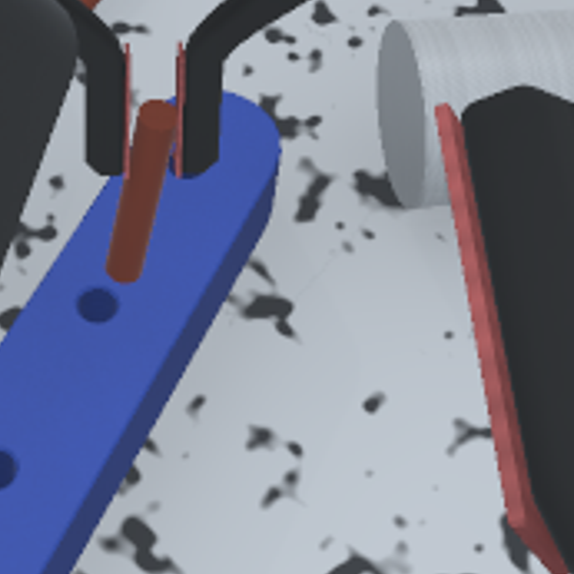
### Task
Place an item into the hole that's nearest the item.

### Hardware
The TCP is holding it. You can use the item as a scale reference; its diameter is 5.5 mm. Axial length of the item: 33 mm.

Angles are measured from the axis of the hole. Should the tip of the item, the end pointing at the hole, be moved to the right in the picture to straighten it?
Yes
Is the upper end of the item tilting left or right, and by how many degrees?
Right, 6 degrees
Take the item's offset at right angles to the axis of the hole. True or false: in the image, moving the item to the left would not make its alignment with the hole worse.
True
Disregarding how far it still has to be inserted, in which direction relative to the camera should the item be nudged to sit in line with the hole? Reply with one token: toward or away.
away
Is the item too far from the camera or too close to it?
Too close to the camera, by 1.1 mm.
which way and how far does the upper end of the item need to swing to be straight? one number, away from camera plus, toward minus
-4°
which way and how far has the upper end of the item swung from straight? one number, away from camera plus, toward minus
+4°
